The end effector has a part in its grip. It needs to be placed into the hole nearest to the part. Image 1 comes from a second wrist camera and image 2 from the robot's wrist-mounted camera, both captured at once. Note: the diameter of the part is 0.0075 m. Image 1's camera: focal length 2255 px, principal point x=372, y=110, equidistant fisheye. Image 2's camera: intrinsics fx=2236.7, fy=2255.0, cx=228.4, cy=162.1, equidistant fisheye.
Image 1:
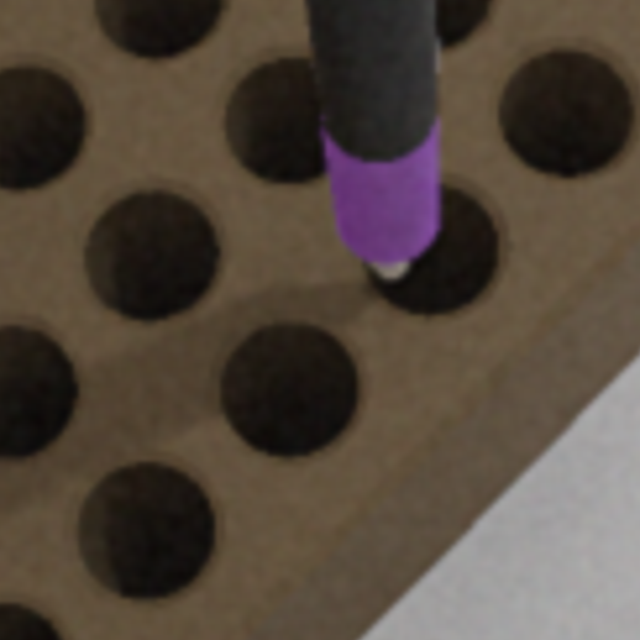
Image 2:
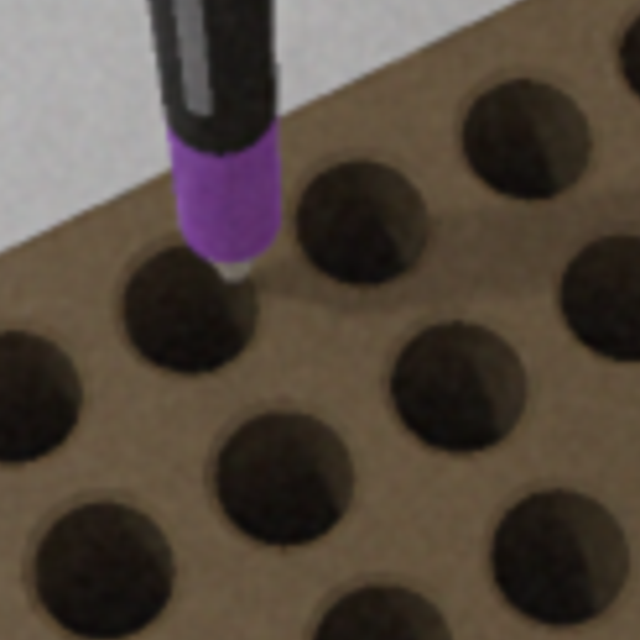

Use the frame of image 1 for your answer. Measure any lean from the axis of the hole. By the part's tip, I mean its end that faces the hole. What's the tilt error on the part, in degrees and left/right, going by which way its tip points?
2.1° left
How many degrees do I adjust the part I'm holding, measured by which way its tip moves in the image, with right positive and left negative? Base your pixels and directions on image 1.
2.1°
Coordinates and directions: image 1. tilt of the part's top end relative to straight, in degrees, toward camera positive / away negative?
-1.9°
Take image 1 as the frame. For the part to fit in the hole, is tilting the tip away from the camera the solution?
Yes
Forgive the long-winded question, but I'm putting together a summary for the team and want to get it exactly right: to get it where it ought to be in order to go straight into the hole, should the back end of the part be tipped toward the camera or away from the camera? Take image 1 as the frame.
Toward
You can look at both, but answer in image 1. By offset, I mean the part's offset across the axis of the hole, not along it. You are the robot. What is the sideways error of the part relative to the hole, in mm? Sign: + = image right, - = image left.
-3.4 mm
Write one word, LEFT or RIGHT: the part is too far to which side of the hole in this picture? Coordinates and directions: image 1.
LEFT
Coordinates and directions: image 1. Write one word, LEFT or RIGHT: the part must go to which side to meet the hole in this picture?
RIGHT
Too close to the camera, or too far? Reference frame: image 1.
Too close.
